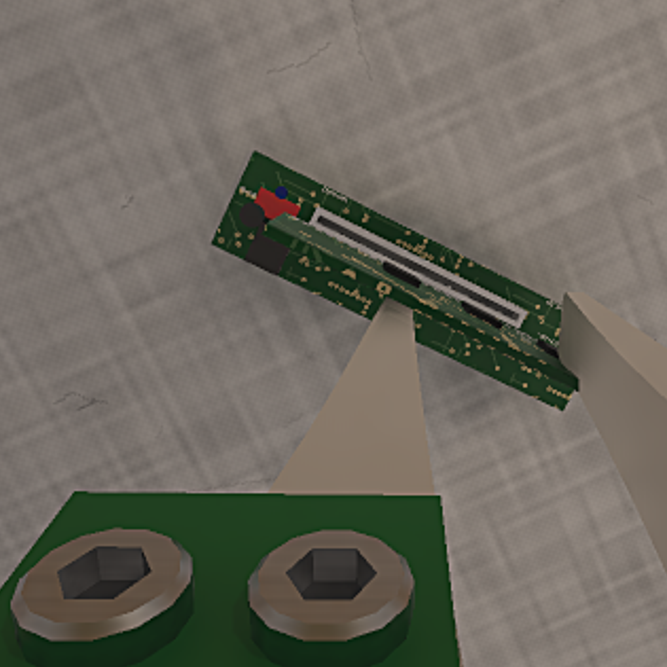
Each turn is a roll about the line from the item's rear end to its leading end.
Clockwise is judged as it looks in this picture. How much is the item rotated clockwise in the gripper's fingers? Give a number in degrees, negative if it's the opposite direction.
26
